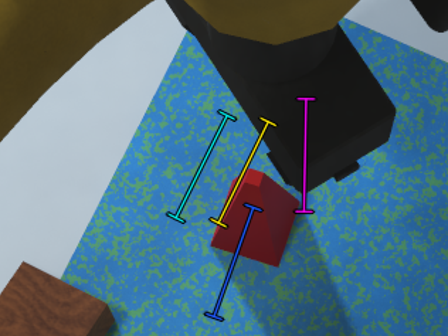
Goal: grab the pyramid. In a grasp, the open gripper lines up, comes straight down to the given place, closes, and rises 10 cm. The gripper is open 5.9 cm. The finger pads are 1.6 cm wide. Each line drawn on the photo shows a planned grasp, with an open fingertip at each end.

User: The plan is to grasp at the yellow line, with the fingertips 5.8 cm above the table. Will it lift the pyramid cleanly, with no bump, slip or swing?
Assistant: Yes.
